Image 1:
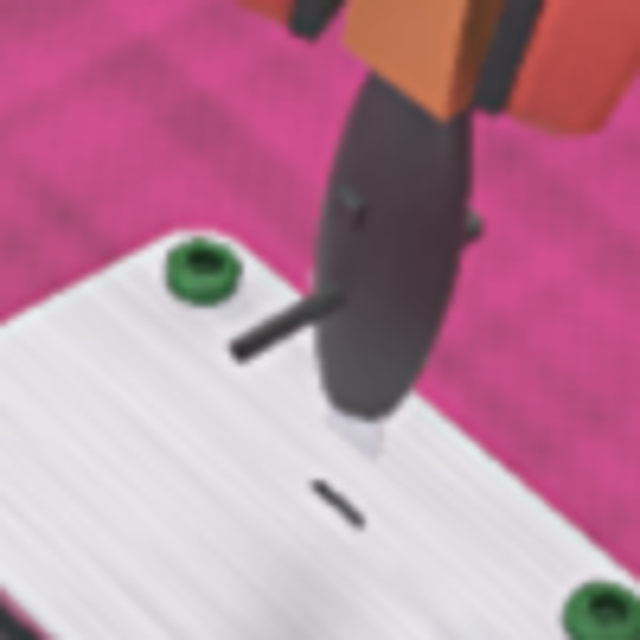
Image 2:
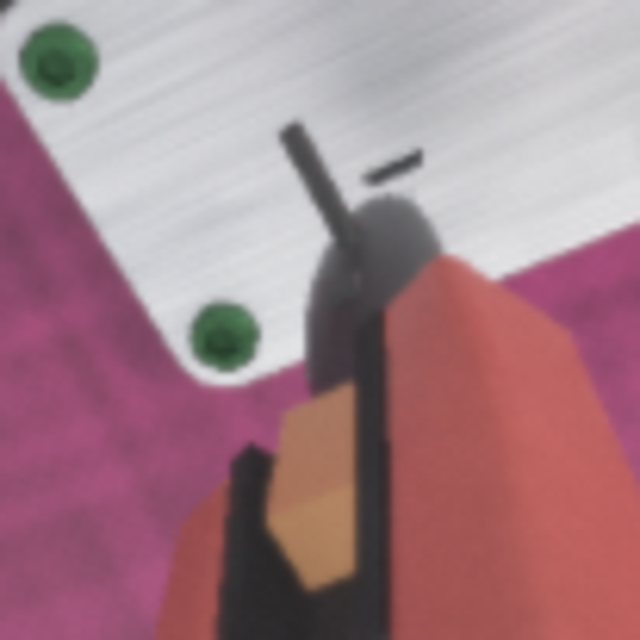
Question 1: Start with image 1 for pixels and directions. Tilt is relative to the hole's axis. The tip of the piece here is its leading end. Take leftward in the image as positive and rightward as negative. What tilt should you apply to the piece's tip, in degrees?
2°
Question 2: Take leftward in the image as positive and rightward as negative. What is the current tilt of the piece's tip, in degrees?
-2°
